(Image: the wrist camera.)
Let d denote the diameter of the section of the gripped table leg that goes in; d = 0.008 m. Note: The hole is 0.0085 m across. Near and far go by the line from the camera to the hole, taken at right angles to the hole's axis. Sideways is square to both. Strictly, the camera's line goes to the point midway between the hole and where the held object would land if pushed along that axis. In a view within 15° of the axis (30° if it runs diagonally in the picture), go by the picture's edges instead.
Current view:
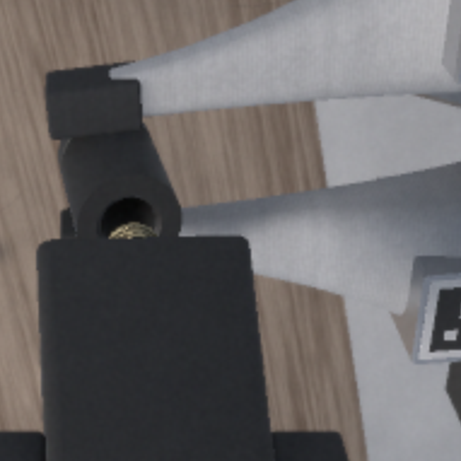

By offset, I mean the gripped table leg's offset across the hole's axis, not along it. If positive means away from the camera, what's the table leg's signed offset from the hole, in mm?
-2.9 mm
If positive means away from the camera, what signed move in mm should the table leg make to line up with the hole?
+2.9 mm
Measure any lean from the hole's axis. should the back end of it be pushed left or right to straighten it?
right
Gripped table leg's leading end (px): [132, 247]
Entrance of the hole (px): [129, 225]
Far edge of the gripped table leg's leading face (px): [140, 269]
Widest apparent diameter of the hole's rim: 57 px
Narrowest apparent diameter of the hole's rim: 49 px
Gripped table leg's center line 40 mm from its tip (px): [146, 422]
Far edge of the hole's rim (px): [136, 248]
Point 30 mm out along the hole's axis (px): [164, 332]
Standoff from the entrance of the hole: 11.6 mm
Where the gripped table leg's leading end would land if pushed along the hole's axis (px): [120, 210]
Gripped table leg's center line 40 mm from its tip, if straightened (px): [188, 416]
